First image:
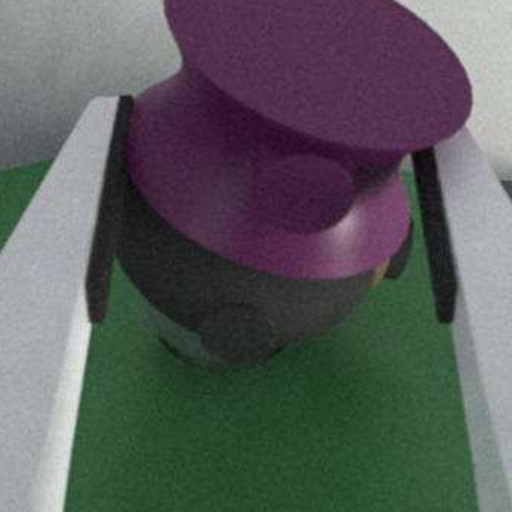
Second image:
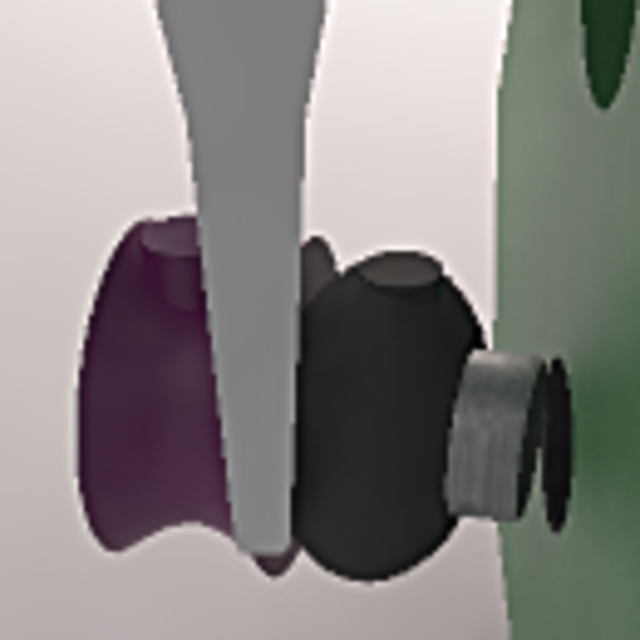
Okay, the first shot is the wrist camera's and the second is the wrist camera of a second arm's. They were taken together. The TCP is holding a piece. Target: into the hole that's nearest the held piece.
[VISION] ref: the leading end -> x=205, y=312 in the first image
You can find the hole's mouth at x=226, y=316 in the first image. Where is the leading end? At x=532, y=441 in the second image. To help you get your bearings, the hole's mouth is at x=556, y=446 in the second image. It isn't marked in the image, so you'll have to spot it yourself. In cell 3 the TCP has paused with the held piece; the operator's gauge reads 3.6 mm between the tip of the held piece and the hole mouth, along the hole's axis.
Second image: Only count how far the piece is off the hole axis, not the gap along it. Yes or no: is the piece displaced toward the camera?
Yes

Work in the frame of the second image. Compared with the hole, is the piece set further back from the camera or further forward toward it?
Further forward

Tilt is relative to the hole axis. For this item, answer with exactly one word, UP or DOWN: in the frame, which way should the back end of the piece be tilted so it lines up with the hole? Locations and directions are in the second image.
DOWN

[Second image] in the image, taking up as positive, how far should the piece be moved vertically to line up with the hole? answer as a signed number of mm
-1 mm

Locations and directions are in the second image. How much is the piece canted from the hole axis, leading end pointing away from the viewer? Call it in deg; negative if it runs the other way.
-17

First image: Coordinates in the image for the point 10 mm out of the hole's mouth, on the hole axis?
x=224, y=268

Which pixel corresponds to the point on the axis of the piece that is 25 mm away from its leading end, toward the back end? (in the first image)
x=258, y=188

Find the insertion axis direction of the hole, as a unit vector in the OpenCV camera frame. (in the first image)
[0.00, 0.83, 0.56]

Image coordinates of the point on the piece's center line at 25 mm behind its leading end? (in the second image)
x=330, y=414

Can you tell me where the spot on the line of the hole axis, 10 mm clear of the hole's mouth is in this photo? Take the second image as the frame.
x=474, y=448

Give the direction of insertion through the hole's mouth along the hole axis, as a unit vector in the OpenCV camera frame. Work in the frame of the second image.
[1.00, -0.03, 0.01]

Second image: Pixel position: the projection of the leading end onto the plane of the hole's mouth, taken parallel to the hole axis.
x=562, y=440

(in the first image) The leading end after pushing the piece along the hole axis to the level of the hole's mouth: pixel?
x=206, y=329
